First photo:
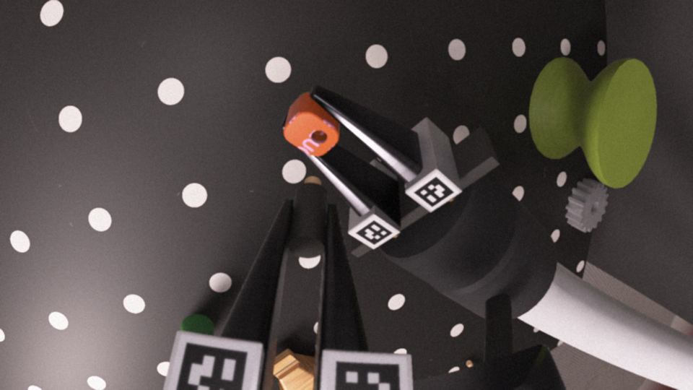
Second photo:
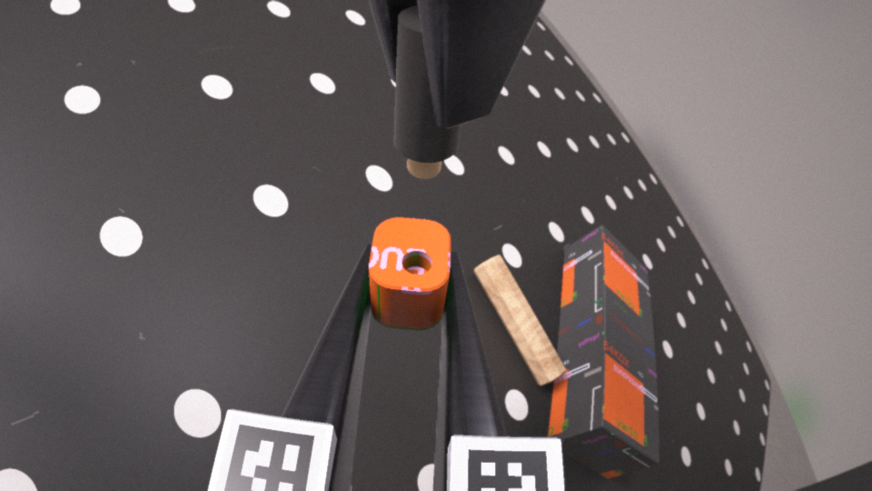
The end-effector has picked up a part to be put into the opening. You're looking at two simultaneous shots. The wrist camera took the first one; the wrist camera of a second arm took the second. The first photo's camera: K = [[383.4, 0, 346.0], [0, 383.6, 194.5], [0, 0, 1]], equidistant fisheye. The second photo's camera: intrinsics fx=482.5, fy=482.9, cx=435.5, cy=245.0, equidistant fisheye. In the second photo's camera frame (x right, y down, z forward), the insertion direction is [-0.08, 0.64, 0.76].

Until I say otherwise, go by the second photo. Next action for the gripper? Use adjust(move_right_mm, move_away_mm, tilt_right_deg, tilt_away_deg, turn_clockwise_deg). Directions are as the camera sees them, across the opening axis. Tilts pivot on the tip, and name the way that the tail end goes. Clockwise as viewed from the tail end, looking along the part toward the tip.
adjust(0.1, -0.2, 0, 1, 0)
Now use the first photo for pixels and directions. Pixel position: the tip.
[312, 182]
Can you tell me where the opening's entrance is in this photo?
[319, 137]
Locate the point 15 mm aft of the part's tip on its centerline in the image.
[309, 215]
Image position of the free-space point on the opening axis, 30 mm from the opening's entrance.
[312, 191]
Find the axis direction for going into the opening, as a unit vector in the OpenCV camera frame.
[0.02, -0.70, 0.71]
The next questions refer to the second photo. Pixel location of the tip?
[423, 168]
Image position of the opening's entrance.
[417, 262]
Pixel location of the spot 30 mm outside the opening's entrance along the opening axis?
[426, 148]
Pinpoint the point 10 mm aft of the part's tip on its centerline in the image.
[428, 120]
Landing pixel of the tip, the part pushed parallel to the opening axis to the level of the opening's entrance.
[416, 261]
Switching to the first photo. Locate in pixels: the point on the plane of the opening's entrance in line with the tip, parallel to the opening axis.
[318, 137]
